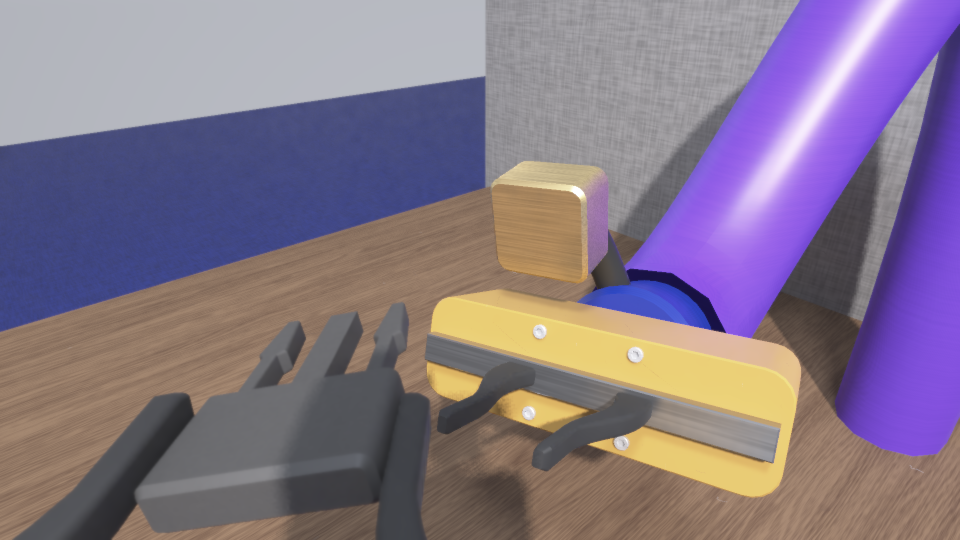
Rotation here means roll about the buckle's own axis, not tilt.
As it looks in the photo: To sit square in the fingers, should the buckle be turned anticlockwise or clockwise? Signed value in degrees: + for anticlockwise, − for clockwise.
-12
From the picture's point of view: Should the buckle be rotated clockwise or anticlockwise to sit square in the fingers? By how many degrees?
12° clockwise
